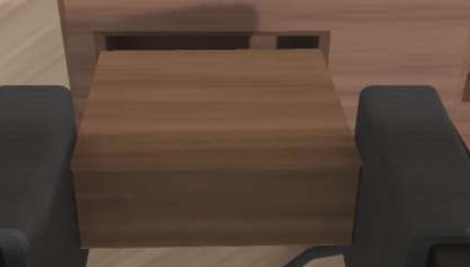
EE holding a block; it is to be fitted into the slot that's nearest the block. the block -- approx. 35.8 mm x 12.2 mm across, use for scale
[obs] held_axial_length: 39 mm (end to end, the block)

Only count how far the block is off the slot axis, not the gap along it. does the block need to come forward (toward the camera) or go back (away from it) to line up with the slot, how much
back, 2 mm
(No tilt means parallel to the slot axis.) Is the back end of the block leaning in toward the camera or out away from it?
toward
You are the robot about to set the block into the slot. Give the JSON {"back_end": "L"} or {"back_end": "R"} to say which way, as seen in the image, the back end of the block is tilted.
{"back_end": "R"}
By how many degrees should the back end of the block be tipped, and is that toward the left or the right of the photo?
2°, toward the left.
